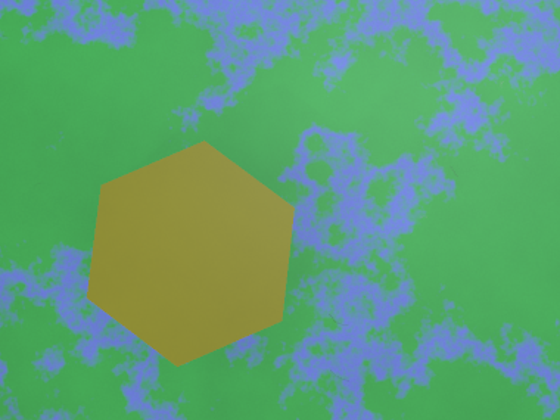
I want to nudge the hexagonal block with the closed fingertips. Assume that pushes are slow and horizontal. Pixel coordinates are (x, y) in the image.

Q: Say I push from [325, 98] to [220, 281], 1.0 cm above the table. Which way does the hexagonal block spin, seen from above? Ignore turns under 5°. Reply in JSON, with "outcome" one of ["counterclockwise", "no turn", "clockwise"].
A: {"outcome": "clockwise"}
